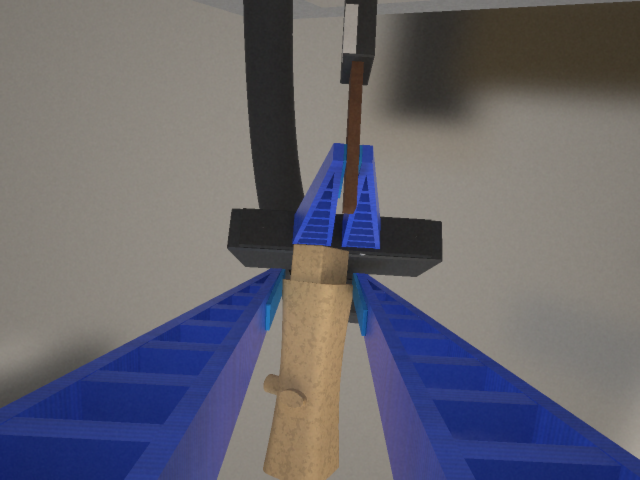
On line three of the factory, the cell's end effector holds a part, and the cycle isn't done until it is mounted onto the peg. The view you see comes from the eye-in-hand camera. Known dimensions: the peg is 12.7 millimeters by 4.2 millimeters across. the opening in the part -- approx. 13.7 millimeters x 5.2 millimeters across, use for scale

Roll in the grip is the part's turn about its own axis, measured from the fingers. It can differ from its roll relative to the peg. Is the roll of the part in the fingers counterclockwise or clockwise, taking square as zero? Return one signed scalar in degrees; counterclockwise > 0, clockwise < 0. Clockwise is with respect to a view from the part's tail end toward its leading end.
29

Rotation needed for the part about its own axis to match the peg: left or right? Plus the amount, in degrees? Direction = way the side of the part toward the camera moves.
29 degrees right

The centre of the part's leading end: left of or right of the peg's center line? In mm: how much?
8.5 mm left

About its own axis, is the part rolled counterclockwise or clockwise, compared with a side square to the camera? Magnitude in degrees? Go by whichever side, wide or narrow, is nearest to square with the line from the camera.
29 degrees counterclockwise

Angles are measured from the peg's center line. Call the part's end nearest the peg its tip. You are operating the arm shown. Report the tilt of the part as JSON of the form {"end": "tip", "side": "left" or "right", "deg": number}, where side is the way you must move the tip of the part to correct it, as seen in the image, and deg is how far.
{"end": "tip", "side": "left", "deg": 2}

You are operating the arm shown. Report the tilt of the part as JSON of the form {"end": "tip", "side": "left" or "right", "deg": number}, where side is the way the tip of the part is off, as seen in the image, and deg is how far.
{"end": "tip", "side": "right", "deg": 2}

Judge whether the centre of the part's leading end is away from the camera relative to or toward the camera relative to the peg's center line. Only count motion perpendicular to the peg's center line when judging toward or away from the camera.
Toward

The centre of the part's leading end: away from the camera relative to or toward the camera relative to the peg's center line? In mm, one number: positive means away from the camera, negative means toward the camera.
-9.3
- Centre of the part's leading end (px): x=322, y=247
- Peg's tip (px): x=349, y=210
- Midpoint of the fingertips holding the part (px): x=318, y=280
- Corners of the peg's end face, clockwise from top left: x=344, y=206, x=356, y=206, x=353, y=214, x=342, y=213
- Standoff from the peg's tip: 15.2 mm
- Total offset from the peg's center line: 12.5 mm
